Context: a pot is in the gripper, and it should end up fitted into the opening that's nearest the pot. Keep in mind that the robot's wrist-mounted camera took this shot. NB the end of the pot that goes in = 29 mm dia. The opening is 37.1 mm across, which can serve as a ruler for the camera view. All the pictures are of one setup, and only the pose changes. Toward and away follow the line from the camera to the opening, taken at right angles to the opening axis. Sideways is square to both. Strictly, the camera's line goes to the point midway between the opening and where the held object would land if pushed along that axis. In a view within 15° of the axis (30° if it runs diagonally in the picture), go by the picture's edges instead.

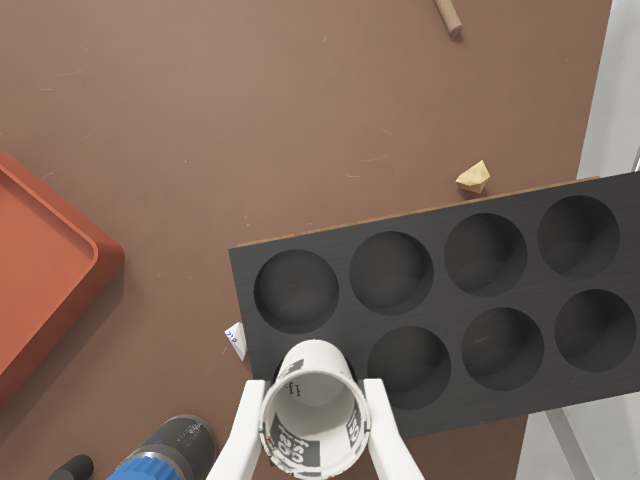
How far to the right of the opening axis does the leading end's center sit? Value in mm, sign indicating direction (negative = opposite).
0.0

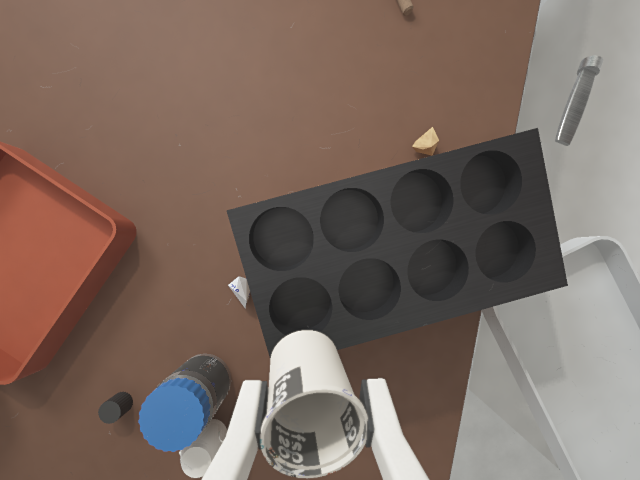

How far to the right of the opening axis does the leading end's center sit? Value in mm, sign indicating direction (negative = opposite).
2.5

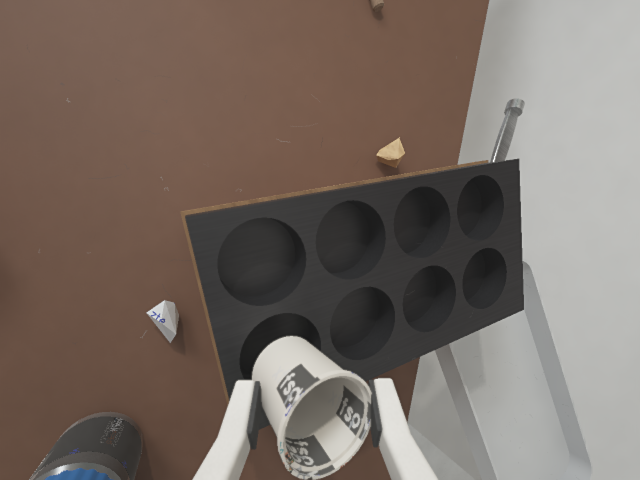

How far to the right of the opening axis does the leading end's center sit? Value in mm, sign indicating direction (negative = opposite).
-2.2

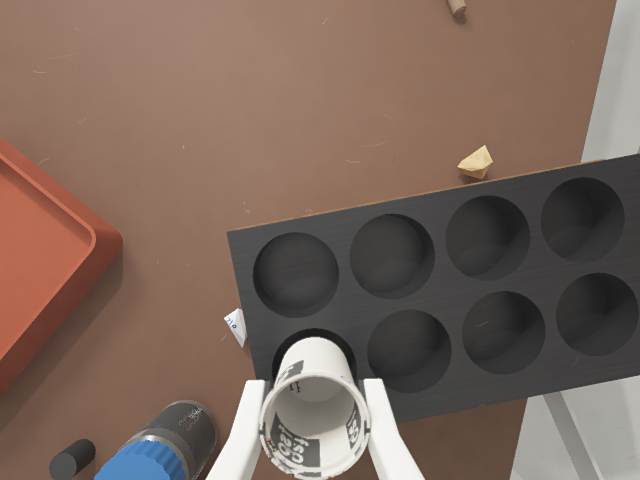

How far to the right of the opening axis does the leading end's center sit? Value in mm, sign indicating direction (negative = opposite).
0.0

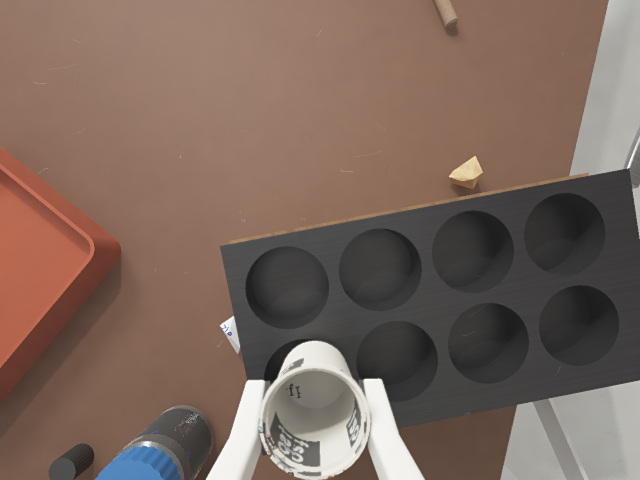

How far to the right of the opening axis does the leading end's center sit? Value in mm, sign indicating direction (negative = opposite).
4.2

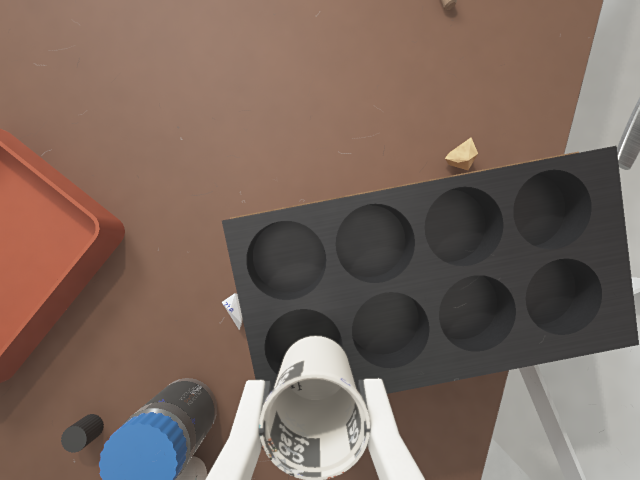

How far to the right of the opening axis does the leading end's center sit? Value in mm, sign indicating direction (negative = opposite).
5.8

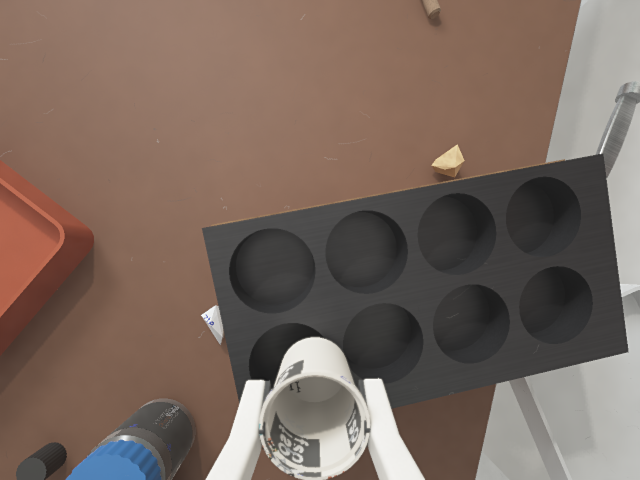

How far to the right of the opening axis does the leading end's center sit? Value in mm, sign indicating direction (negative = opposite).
9.9

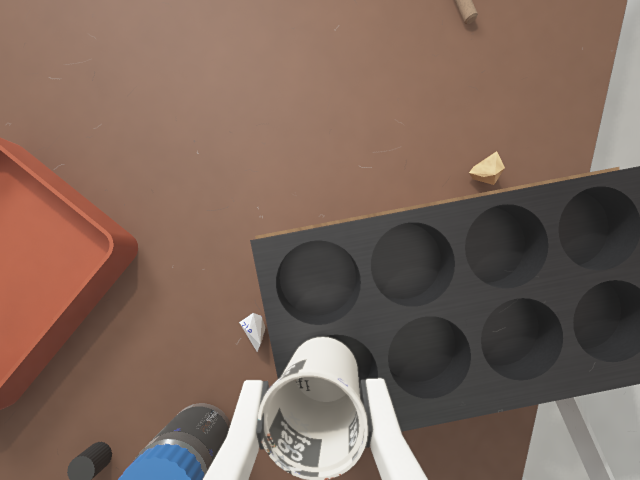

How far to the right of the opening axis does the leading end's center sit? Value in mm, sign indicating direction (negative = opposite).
-5.1
